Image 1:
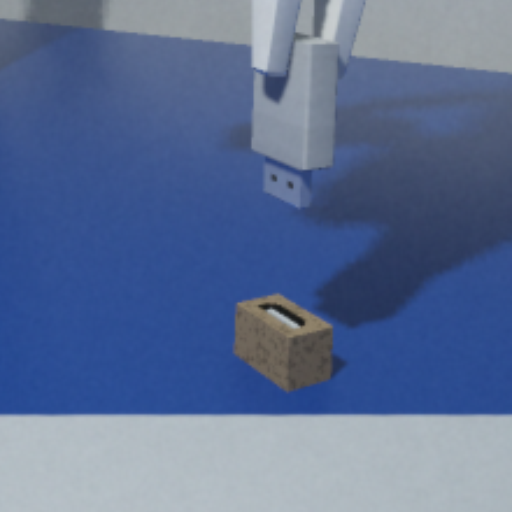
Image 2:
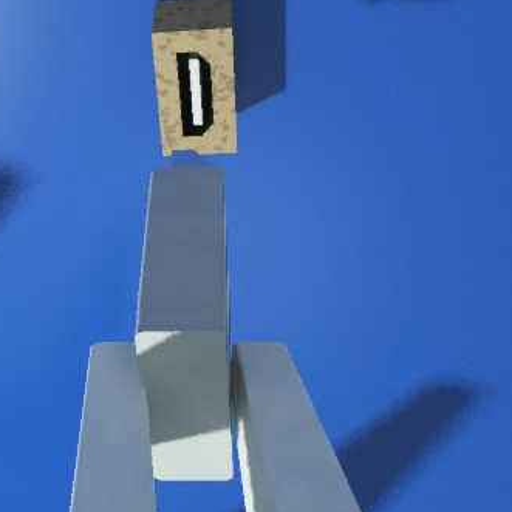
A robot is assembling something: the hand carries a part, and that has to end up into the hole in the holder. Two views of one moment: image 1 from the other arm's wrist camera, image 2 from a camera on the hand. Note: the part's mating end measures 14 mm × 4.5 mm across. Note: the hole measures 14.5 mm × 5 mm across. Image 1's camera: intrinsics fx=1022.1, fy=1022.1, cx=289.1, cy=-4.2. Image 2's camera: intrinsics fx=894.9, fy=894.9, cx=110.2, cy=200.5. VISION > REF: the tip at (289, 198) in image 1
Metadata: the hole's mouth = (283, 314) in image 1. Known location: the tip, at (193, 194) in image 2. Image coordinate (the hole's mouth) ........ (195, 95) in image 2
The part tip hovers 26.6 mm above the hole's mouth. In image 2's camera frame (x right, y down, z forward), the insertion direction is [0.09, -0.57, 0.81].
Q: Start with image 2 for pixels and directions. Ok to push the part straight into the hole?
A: Yes. It's lined up and straight, so guide it straight in.
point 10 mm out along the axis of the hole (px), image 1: (285, 271)
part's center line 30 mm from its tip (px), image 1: (295, 65)
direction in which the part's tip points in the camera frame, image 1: [-0.04, 0.99, 0.10]
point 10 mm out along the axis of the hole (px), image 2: (194, 128)
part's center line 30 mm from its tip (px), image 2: (188, 363)
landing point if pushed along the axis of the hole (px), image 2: (196, 95)
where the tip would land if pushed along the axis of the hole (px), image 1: (284, 314)

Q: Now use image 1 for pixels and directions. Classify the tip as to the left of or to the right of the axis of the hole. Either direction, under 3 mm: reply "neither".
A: neither

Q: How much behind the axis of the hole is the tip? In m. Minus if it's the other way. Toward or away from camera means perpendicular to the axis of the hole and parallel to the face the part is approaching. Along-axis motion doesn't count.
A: 0.000
